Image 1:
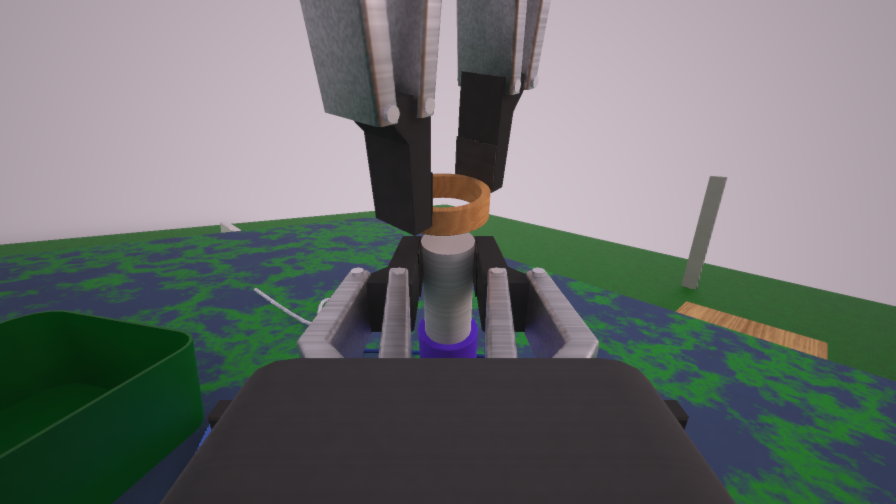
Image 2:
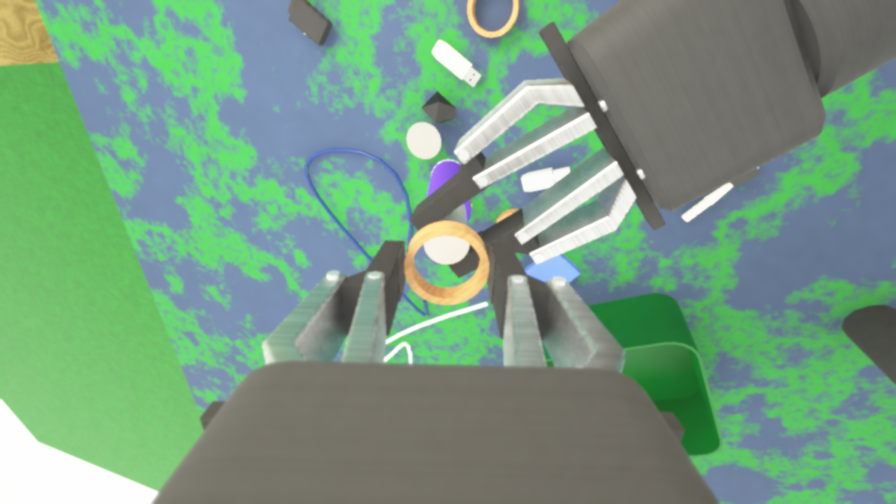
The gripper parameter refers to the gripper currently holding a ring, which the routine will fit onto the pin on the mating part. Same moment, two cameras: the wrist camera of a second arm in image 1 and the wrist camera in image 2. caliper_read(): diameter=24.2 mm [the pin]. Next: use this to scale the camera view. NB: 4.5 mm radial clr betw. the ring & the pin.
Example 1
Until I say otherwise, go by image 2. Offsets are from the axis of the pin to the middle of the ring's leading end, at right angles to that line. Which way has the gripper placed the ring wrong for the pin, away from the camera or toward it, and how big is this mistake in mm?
Away from the camera, 3 mm.
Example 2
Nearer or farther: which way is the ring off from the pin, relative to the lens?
Farther
